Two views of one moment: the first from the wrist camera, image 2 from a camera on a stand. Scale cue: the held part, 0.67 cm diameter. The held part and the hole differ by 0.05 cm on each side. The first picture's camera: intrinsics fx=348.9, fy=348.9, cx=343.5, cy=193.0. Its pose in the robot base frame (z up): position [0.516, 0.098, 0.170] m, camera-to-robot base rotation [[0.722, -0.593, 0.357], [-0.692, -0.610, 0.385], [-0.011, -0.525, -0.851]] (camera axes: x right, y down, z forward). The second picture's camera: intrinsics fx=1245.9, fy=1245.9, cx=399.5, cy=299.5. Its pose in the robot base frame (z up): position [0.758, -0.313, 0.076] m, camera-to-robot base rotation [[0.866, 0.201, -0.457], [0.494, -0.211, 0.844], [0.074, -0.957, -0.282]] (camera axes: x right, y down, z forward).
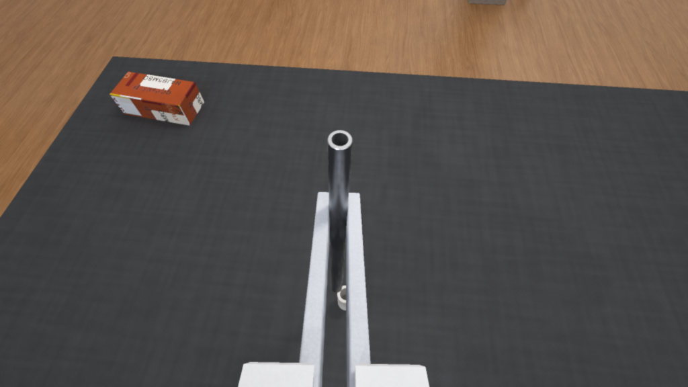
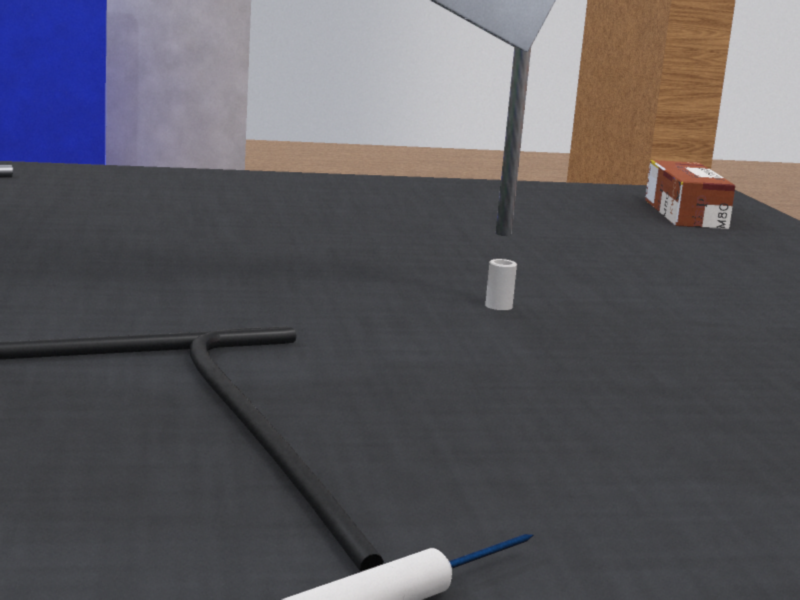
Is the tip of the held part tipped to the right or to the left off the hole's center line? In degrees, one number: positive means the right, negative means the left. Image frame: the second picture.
0

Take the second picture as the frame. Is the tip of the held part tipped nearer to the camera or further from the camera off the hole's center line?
further

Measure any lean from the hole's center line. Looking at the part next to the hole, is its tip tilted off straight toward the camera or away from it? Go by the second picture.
Its tip is tilted off away from the camera.

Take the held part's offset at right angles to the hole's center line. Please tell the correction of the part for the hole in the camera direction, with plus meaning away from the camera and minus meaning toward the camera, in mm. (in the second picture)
-6 mm

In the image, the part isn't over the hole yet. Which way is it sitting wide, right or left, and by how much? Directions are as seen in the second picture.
Left, 1 mm

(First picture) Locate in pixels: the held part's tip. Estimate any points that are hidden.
(336, 287)

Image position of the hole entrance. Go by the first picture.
(346, 294)

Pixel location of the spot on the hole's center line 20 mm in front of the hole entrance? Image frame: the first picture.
(345, 284)

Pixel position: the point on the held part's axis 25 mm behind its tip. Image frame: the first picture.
(336, 274)

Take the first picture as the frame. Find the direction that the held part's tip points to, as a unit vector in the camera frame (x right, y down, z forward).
[-0.02, 0.51, 0.86]

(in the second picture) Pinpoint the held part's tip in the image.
(503, 233)

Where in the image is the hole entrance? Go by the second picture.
(503, 262)

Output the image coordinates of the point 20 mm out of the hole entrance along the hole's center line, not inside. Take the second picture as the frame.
(508, 214)

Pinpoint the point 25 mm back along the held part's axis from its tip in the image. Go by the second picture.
(509, 174)

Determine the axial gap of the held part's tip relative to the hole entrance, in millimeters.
11

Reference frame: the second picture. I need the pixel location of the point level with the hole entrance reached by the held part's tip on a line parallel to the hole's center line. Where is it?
(501, 258)

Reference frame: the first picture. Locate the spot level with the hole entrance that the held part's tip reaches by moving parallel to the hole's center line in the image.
(337, 292)

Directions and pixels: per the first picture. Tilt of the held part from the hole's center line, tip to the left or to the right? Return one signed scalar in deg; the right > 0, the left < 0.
-2
